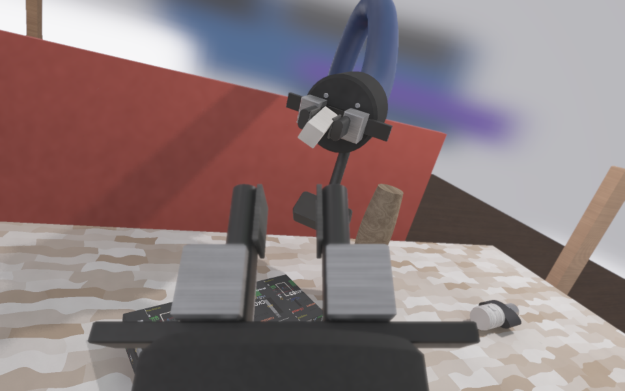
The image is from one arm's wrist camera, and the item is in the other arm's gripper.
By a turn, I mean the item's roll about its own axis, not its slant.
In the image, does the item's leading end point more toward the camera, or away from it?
Toward
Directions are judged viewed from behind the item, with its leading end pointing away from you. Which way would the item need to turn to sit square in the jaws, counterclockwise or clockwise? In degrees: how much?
Clockwise, 19°
